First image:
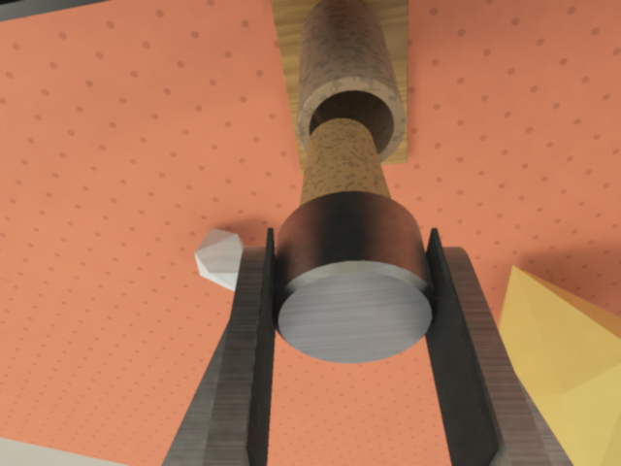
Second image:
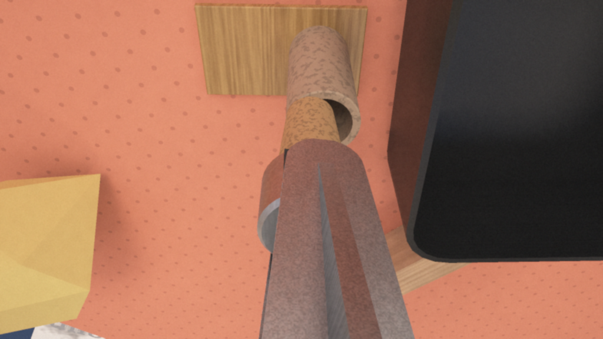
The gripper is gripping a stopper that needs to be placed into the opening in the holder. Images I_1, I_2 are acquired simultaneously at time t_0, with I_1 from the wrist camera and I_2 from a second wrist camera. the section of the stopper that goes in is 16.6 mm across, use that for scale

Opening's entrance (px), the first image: [351, 129]
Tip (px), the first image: [340, 147]
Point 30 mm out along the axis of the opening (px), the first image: [363, 234]
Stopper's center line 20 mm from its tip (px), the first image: [345, 211]
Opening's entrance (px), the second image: [323, 124]
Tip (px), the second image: [310, 117]
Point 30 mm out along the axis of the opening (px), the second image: [328, 197]
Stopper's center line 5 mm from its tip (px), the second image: [310, 127]
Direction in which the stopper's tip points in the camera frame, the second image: [0.00, -0.65, 0.76]
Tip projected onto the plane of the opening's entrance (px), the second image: [310, 116]
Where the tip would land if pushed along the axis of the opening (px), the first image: [340, 146]
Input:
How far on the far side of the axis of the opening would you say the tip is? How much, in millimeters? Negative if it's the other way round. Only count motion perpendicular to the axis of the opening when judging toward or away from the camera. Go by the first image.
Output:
+3.8
